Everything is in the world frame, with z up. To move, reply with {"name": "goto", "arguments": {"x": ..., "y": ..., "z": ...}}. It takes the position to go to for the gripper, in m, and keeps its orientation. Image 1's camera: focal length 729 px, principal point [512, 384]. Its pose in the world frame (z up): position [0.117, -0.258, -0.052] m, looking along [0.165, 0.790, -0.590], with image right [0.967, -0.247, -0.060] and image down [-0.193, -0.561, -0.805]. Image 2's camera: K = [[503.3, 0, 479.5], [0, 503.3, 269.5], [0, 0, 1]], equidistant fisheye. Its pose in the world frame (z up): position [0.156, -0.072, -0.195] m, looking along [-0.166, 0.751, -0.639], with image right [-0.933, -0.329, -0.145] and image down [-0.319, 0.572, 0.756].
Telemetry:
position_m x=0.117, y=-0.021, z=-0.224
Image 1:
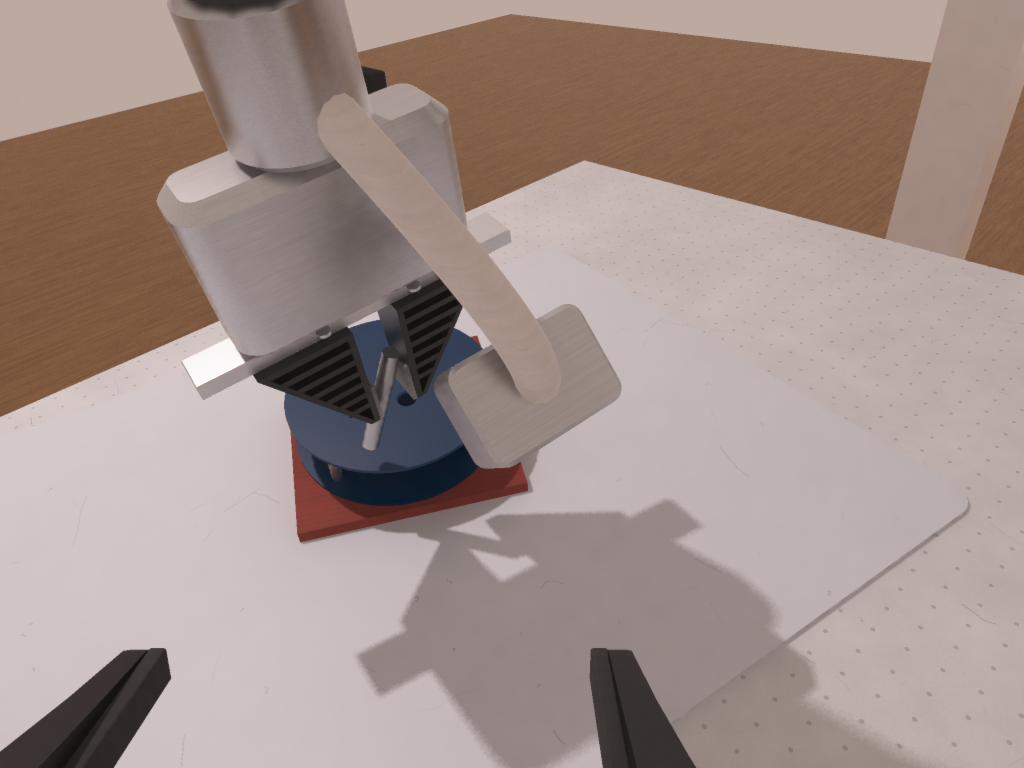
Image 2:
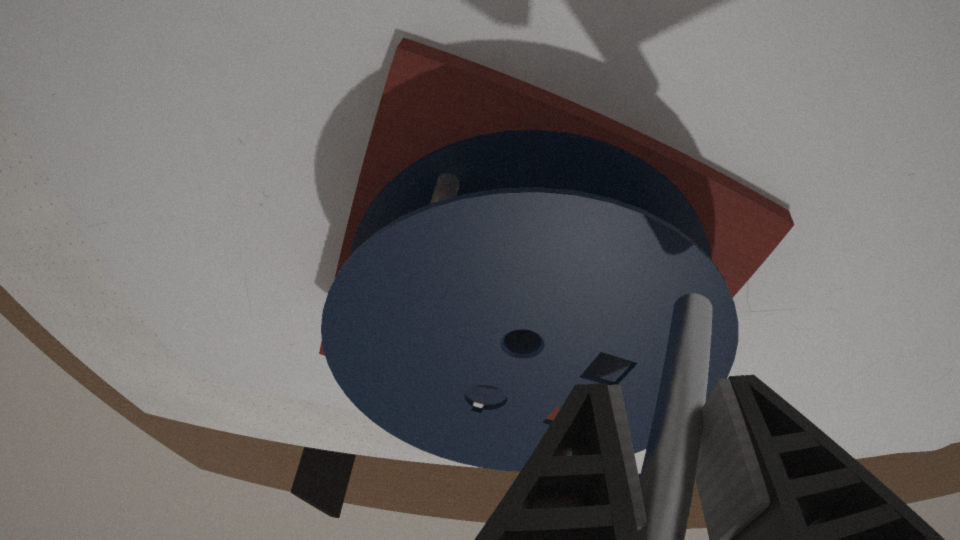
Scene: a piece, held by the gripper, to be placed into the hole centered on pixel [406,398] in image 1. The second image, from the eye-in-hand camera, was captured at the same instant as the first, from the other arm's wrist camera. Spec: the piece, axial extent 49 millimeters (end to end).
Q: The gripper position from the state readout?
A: x=0.117, y=-0.021, z=-0.224
